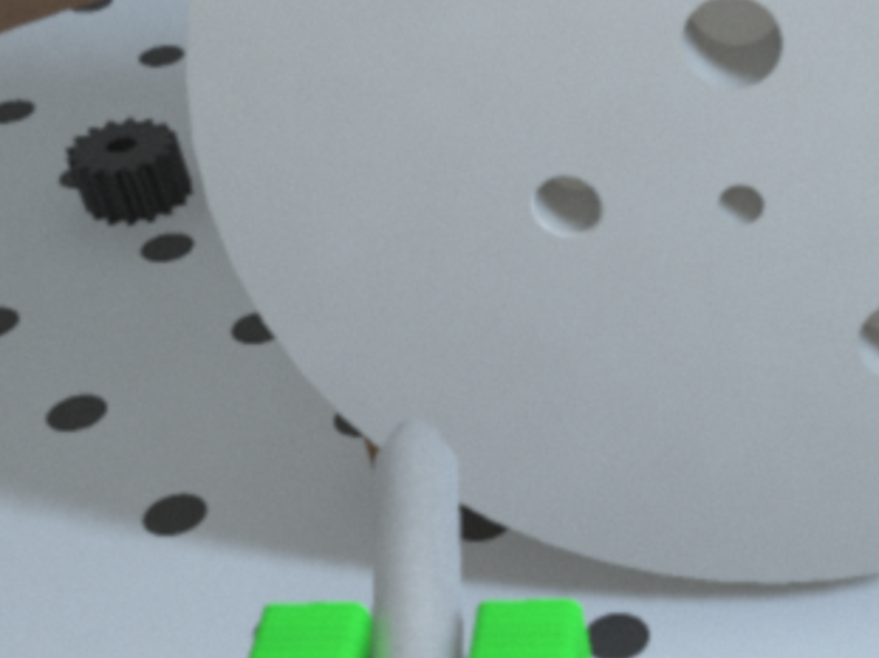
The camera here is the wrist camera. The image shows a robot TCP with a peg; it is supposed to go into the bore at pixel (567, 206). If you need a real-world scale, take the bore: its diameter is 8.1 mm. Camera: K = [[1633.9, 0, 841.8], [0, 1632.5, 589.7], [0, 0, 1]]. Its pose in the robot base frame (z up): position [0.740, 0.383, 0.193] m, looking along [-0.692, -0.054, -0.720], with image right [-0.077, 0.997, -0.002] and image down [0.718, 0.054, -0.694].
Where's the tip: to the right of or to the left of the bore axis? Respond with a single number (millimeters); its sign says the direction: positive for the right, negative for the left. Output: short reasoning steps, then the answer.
Tip at (415, 435), bore at (567, 206)
Gap along the axis ≈ 52.5 mm
Pushed straight in, it lands at (488, 144)
Its miss has a component of 90.6 px to the left
Scale that way ≈ 8.59 px/mm
Offset = 90.6 / 8.59 = 10.5 mm
Answer: -10.5
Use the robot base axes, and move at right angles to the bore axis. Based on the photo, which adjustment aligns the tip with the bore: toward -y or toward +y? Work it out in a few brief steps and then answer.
Move to the right ≈ 10.5 mm, along [-0.09, 0.95, -0.31]
Move away from the viewer ≈ 5.7 mm, along [0.03, -0.31, -0.95]
y: 10.5 × 0.95 + 5.7 × -0.31 = 8.2 mm
Answer: +y
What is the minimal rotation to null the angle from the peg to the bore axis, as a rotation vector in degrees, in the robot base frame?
[0, 1, -10]
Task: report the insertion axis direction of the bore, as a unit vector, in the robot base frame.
[-1.00, -0.10, 0.00]
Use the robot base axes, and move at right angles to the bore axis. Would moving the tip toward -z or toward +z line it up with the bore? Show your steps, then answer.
Move to the right ≈ 10.5 mm, along [-0.09, 0.95, -0.31]
Move away from the viewer ≈ 5.7 mm, along [0.03, -0.31, -0.95]
z: 10.5 × -0.31 + 5.7 × -0.95 = -8.7 mm
Answer: -z
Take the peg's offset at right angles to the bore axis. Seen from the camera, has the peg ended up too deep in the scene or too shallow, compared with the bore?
Too shallow
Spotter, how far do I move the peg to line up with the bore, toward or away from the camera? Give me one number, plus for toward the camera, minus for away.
-5.7 mm
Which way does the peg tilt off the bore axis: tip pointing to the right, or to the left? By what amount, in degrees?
9 degrees left
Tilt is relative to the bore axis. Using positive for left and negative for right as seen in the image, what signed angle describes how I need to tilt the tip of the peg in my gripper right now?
-9°
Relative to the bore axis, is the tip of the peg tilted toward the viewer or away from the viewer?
away
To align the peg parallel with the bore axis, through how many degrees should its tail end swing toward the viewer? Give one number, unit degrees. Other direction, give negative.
-4
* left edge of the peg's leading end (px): (393, 432)
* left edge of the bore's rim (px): (534, 198)
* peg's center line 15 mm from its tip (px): (416, 541)
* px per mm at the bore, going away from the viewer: 6.9
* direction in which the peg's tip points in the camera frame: [-0.19, -0.70, 0.69]
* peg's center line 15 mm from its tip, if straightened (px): (388, 545)
